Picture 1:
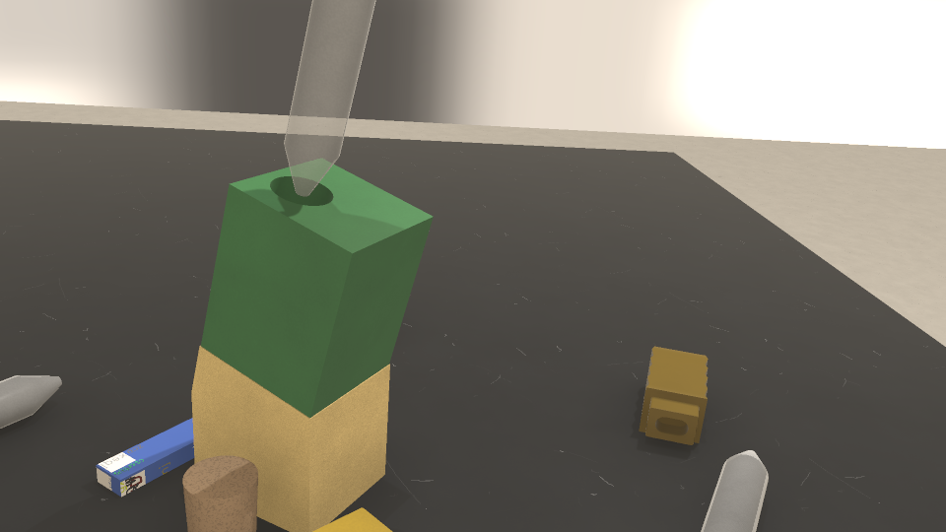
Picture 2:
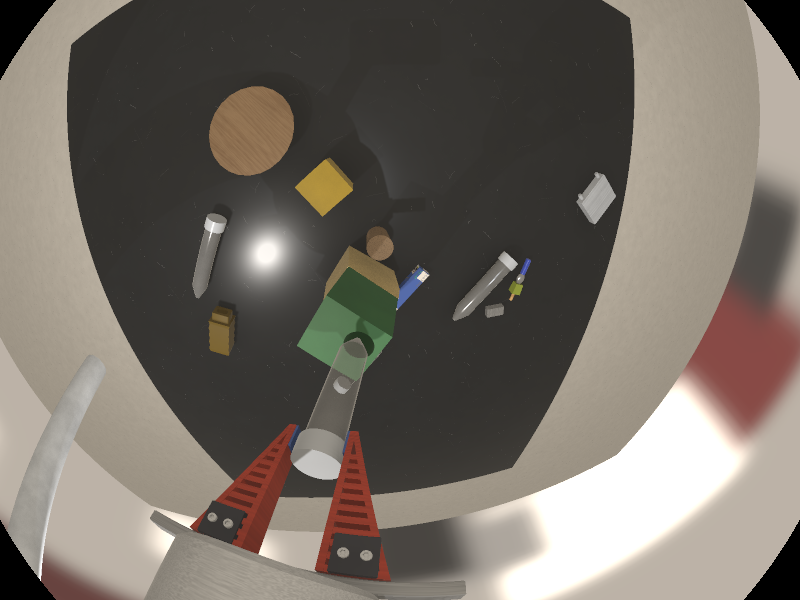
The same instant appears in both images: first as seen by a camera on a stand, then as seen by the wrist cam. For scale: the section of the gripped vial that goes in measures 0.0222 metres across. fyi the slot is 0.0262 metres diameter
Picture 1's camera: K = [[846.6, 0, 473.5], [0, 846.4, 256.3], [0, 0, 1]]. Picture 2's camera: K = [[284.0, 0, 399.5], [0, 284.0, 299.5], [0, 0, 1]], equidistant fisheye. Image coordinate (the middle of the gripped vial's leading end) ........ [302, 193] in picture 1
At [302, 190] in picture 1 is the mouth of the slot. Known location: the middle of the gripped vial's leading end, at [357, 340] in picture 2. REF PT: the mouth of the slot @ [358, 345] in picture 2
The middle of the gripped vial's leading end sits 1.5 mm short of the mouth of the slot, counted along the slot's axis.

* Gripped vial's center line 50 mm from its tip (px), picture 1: [327, 77]
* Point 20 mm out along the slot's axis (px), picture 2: [354, 359]
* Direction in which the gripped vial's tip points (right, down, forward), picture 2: [0.05, -0.39, 0.92]
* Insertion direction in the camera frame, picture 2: [0.05, -0.39, 0.92]
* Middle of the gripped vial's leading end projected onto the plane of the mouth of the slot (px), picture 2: [357, 339]
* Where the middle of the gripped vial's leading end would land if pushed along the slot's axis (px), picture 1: [301, 196]

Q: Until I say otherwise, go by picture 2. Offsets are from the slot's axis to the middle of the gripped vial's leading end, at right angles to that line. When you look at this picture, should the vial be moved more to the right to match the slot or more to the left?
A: right

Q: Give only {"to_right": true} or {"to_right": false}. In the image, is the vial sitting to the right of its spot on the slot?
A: {"to_right": false}

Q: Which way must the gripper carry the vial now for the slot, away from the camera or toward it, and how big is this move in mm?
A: Away from the camera, 5.1 mm.

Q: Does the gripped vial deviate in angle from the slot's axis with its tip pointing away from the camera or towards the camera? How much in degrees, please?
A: 0°
